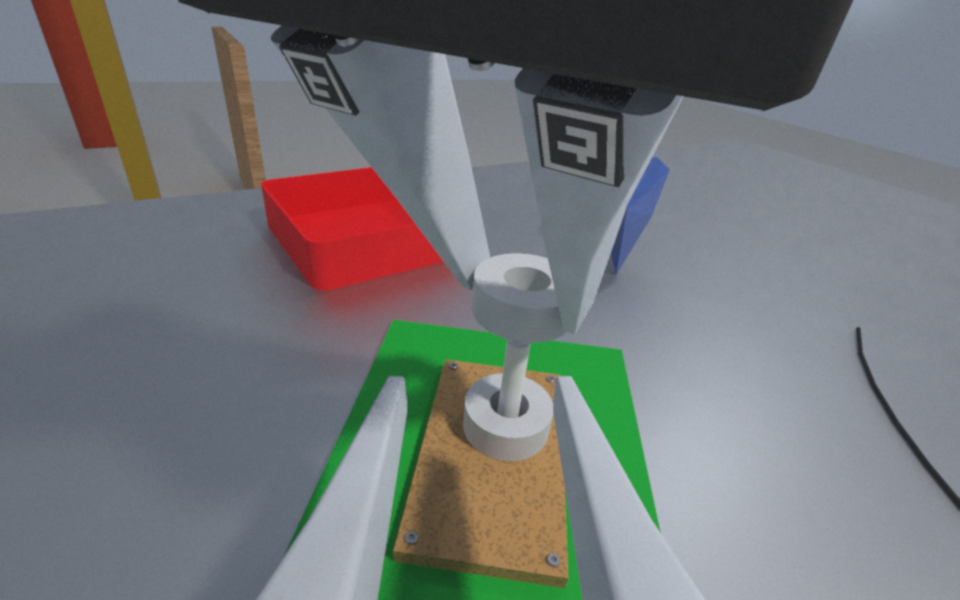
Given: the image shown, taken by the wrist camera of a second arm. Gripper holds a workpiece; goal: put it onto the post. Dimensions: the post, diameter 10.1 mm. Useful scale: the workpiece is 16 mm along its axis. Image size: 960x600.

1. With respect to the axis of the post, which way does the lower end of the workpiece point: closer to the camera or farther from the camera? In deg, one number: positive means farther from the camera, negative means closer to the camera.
0
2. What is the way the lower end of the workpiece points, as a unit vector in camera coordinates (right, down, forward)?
[-0.08, 0.84, 0.54]
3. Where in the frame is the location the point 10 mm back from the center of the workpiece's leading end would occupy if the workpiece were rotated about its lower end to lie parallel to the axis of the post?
(525, 290)
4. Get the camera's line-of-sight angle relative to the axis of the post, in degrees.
53
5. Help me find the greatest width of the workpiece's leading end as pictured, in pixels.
103
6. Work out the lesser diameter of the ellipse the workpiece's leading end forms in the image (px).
56
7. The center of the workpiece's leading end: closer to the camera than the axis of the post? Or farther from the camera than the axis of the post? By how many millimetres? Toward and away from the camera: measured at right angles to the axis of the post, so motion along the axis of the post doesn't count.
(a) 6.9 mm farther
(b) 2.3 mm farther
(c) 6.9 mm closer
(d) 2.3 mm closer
d
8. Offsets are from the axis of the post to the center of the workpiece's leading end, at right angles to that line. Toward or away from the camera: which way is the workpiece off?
Toward the camera
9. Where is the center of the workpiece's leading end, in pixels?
(522, 311)
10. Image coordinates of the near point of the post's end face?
(517, 348)
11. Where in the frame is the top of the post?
(519, 340)
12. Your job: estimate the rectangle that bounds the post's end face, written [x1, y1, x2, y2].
[507, 333, 530, 348]
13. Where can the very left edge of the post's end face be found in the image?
(507, 339)
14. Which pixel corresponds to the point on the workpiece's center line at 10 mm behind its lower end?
(525, 290)
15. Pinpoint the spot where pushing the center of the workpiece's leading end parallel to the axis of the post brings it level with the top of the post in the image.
(517, 344)
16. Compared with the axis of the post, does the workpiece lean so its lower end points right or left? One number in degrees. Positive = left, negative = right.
0
